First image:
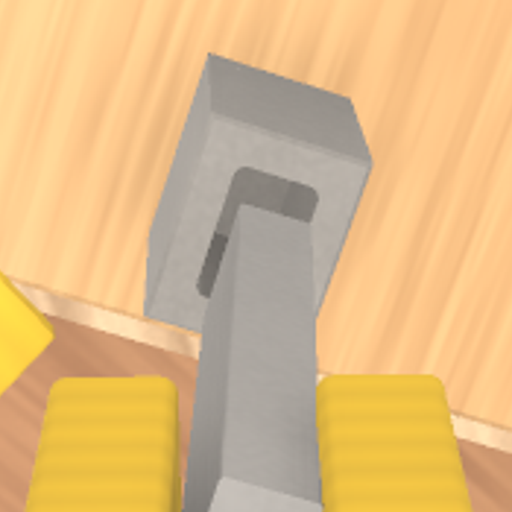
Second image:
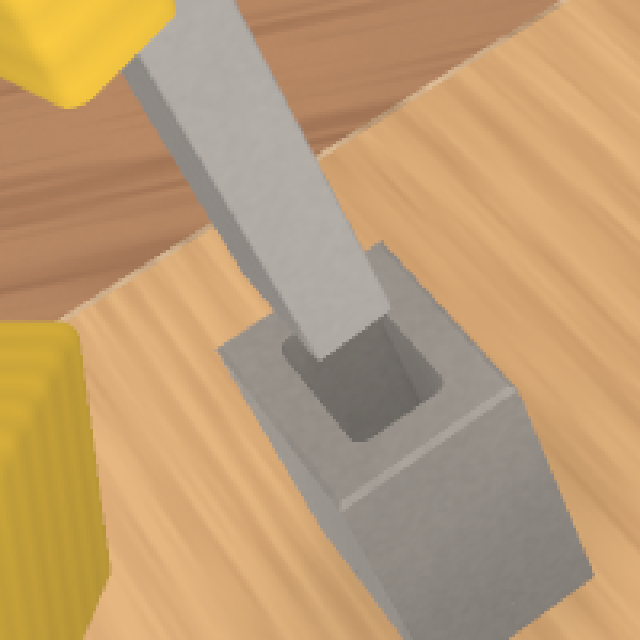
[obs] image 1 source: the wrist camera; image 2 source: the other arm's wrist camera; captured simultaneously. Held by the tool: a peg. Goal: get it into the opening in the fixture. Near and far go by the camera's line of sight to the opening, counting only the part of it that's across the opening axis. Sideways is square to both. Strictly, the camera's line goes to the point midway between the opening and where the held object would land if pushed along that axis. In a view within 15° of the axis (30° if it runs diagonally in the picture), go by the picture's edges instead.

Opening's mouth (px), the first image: (257, 242)
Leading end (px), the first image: (256, 273)
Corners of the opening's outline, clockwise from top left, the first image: (237, 163), (322, 190), (276, 318), (193, 293)
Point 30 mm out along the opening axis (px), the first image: (272, 381)
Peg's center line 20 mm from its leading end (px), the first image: (252, 378)
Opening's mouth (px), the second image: (360, 365)
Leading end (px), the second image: (315, 288)
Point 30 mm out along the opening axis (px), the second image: (192, 33)
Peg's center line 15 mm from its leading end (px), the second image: (228, 133)
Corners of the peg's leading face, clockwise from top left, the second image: (240, 270), (312, 218), (394, 307), (318, 362)
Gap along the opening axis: 0.82 cm
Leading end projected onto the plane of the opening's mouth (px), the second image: (355, 367)
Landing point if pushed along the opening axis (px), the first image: (253, 240)
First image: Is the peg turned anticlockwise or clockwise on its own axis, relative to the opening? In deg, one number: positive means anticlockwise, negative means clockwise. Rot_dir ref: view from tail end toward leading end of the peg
+1
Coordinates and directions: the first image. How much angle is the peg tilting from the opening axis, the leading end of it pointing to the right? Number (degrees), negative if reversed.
+3
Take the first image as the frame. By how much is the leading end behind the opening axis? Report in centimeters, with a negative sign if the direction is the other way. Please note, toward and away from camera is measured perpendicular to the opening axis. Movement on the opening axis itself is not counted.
-0.02
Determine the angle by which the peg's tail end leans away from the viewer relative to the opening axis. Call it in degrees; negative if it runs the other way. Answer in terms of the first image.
+2
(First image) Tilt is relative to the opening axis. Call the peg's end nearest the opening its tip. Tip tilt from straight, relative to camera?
2° toward the camera.
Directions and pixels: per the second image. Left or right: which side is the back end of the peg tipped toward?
Left
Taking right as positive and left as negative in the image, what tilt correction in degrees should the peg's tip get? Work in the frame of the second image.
-2°
